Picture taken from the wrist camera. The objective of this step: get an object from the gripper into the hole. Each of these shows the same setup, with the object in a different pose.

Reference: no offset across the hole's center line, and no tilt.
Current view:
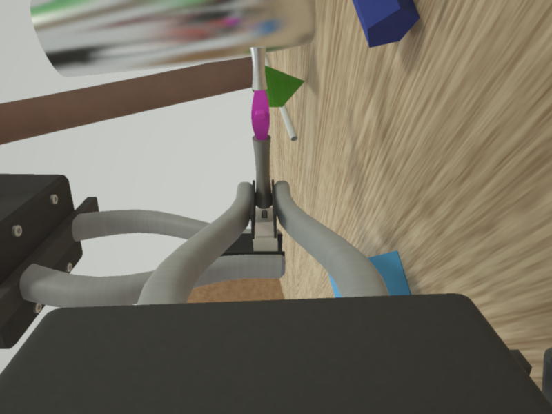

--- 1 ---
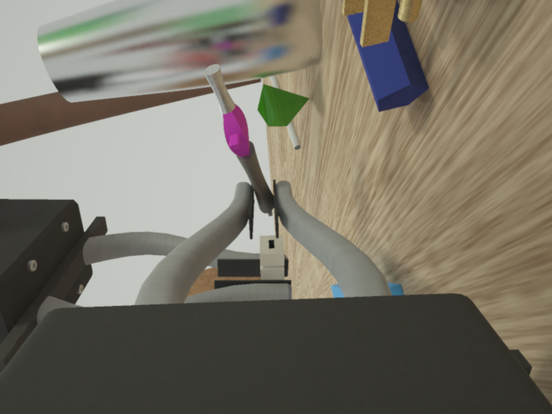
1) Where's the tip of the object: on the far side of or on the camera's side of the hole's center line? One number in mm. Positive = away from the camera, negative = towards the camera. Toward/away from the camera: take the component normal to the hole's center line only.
+5.6

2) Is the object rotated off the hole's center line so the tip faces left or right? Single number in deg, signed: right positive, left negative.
+16
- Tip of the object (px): (270, 211)
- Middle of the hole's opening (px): (271, 244)
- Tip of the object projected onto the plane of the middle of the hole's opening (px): (271, 238)

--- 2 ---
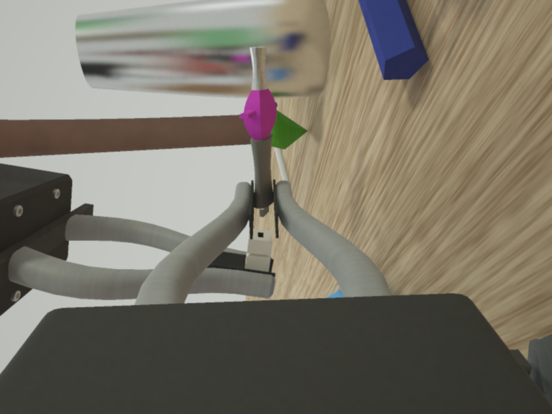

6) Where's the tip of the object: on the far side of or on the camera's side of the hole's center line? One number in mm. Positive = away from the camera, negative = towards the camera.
-4.2

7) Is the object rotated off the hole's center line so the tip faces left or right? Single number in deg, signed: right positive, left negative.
+8

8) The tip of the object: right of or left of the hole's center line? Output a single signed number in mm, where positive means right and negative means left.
+0.6
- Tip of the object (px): (264, 214)
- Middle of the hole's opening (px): (260, 234)
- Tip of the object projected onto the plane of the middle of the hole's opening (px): (261, 237)

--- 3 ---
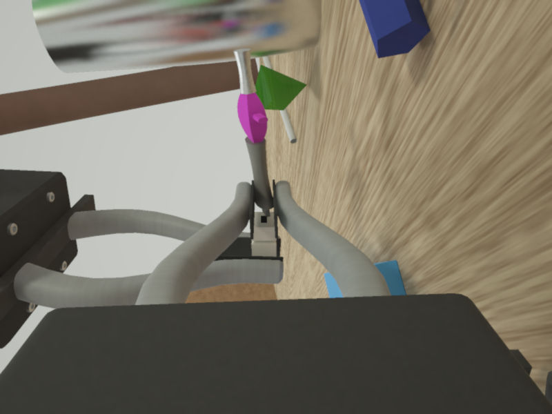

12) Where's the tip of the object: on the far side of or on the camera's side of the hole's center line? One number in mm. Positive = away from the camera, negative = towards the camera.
+2.9

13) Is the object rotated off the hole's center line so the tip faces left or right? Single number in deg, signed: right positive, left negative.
+7

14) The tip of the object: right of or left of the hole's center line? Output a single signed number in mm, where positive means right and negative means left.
+1.1
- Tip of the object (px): (266, 213)
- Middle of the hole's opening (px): (263, 219)
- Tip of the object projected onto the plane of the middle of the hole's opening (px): (266, 216)

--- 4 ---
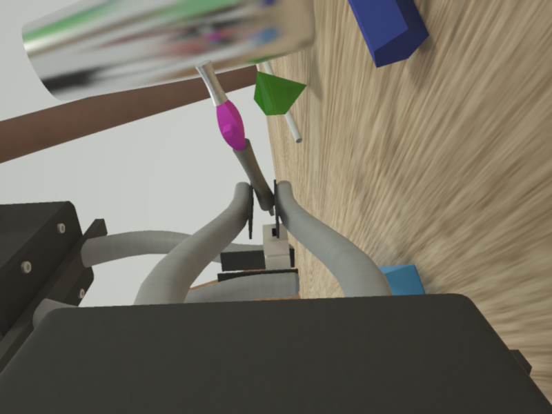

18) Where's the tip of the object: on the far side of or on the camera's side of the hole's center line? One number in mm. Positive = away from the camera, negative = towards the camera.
+9.2

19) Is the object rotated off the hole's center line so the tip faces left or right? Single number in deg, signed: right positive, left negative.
+16

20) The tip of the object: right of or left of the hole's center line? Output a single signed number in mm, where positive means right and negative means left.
-0.2
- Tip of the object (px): (272, 212)
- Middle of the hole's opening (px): (274, 232)
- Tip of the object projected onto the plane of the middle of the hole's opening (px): (273, 222)

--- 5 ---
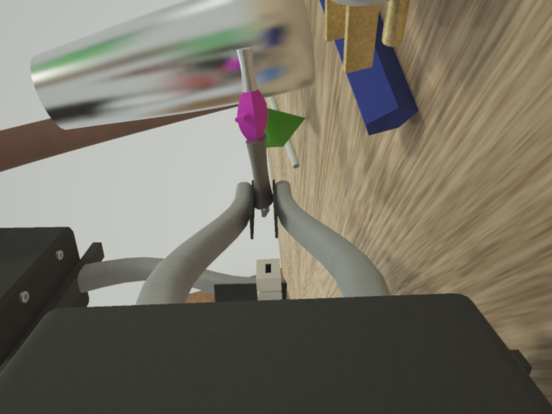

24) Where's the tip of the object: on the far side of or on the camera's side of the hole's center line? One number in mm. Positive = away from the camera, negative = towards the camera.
+10.5

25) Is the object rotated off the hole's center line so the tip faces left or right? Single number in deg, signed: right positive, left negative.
+3

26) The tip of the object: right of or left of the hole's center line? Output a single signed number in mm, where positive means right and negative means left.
+0.6
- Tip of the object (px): (265, 214)
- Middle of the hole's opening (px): (268, 268)
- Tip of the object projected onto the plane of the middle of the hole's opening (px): (268, 256)

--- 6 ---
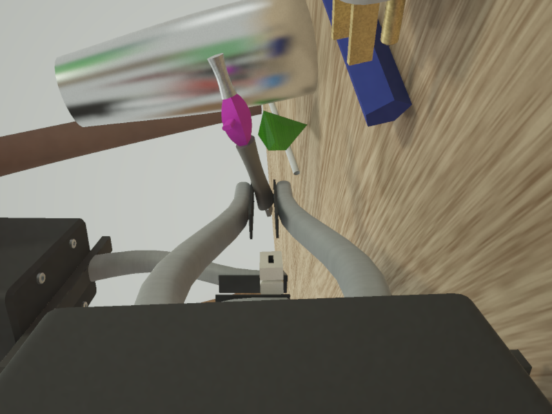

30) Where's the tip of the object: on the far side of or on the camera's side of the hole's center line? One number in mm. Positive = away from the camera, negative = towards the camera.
-1.9

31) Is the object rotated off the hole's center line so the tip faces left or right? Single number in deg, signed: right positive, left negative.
+15

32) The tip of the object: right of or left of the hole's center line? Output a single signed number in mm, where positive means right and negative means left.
+0.4
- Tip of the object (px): (270, 213)
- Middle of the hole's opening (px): (270, 259)
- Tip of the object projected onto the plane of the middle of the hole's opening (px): (271, 261)

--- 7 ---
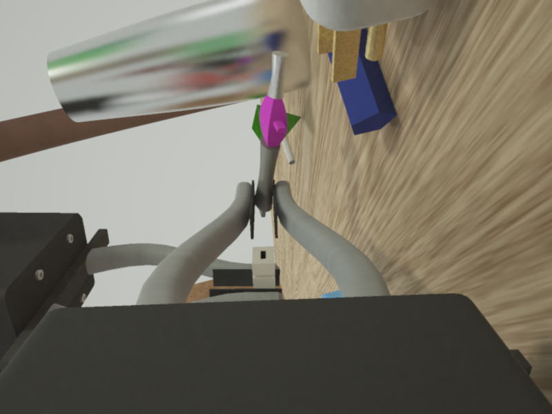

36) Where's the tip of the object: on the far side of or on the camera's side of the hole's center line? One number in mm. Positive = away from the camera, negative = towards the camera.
-5.2

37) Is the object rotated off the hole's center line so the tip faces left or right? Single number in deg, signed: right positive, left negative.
-7

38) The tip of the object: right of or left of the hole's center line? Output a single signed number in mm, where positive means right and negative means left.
+0.2
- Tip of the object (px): (261, 213)
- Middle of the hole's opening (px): (263, 254)
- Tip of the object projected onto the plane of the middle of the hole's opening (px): (263, 260)
